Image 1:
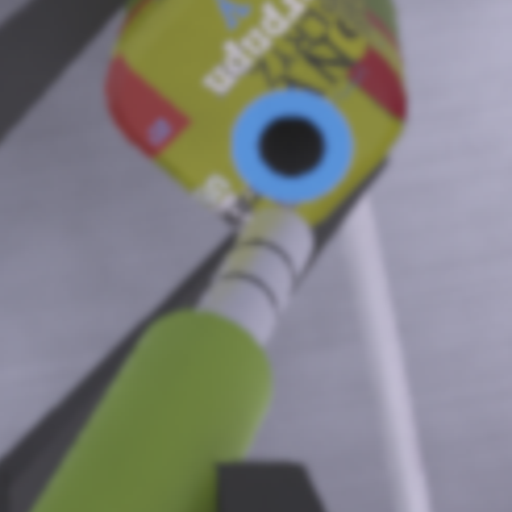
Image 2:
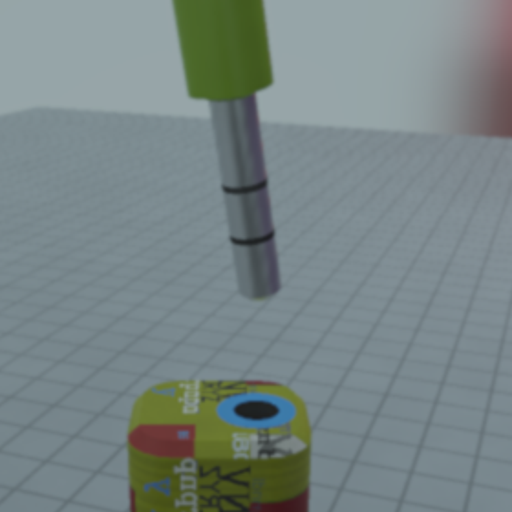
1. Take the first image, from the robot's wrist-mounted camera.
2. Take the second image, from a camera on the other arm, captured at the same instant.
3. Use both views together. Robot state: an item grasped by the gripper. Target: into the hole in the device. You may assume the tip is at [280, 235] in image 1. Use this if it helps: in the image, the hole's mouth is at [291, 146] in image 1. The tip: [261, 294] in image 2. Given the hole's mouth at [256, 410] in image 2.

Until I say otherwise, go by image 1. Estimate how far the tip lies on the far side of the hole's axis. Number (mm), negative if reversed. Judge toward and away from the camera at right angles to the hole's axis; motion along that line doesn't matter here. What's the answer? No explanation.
2
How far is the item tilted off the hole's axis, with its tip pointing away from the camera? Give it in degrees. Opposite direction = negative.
1
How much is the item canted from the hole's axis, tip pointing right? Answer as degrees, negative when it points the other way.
11
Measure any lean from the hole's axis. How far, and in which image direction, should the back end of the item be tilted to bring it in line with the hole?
11° to the right
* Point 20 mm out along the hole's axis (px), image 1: [289, 223]
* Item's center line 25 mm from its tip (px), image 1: [217, 349]
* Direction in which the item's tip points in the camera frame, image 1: [0.31, -0.26, 0.92]
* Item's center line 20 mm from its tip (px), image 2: [241, 161]
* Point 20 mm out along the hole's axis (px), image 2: [258, 286]
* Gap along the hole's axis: 19 mm
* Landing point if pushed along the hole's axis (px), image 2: [259, 415]
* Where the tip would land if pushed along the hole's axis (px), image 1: [283, 159]
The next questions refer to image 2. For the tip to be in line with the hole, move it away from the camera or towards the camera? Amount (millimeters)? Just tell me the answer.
2 mm away
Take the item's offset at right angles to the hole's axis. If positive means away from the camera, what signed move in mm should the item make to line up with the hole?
+2 mm
